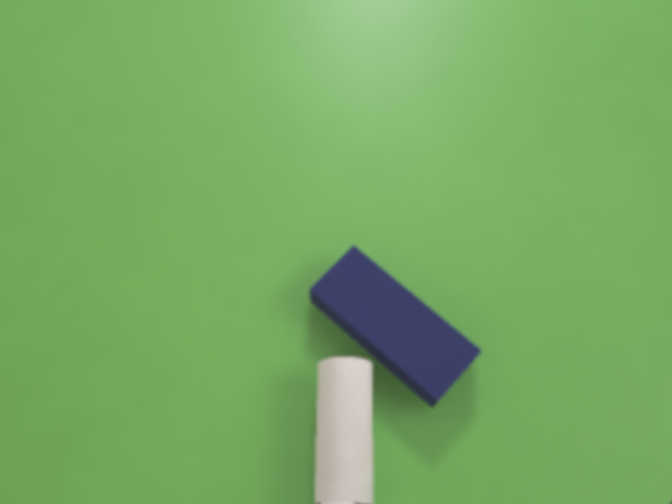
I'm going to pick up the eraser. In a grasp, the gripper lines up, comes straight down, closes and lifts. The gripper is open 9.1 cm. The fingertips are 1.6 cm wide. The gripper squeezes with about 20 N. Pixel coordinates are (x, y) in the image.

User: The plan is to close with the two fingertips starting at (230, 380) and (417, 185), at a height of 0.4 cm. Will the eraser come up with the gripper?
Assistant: Yes.
